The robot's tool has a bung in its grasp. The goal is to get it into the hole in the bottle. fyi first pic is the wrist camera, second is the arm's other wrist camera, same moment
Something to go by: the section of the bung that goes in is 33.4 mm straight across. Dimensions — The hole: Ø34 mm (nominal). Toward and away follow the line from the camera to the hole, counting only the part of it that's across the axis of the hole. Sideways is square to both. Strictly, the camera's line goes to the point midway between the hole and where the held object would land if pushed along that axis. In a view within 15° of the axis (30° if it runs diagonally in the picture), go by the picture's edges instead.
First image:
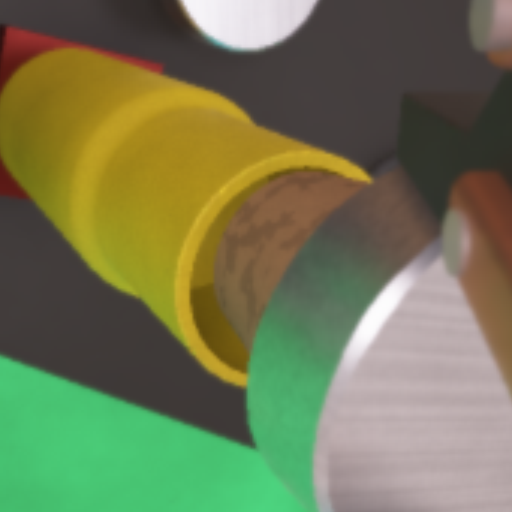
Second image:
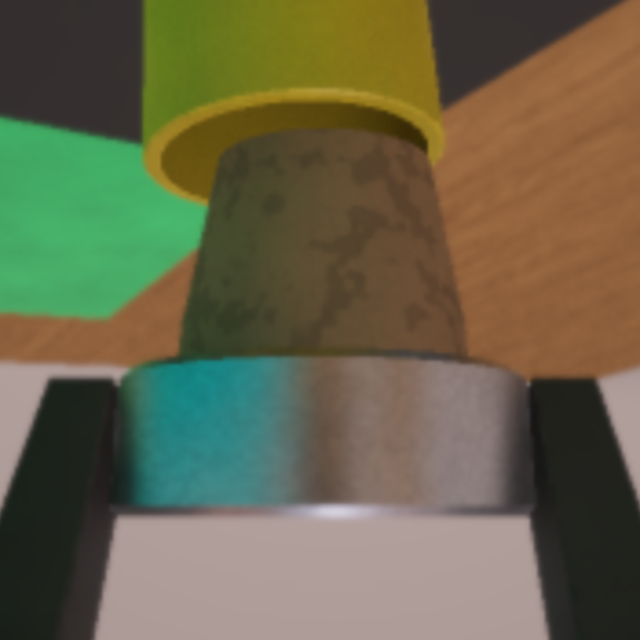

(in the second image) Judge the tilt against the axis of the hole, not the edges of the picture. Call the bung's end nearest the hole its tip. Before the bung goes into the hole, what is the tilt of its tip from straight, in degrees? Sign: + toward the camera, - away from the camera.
+3°
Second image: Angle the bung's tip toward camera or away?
away
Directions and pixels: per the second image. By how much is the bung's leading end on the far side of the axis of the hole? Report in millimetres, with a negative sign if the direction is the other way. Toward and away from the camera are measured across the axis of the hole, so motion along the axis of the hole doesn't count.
-0.7
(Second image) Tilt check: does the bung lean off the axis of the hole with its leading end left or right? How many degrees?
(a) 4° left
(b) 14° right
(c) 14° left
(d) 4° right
d
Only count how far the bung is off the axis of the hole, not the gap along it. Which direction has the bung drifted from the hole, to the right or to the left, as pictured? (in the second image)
It has drifted to the right.
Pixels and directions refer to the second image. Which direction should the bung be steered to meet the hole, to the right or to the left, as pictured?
It should be steered to the left.
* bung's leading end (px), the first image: (293, 257)
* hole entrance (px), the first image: (292, 276)
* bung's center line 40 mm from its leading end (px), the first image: (493, 394)
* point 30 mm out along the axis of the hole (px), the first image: (415, 359)
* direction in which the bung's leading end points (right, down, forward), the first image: [-0.46, -0.37, 0.80]
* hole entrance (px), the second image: (295, 161)
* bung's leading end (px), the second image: (324, 167)
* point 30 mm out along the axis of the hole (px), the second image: (310, 402)
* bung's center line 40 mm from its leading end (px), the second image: (322, 508)
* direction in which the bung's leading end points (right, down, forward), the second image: [0.00, -0.93, 0.37]
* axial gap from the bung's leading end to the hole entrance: 1.4 mm
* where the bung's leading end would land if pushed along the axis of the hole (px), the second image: (323, 156)
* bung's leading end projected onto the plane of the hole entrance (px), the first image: (288, 254)
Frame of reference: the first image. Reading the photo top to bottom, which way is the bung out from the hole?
Toward the top
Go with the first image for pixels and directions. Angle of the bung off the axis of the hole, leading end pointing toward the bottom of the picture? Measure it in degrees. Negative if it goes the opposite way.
-1
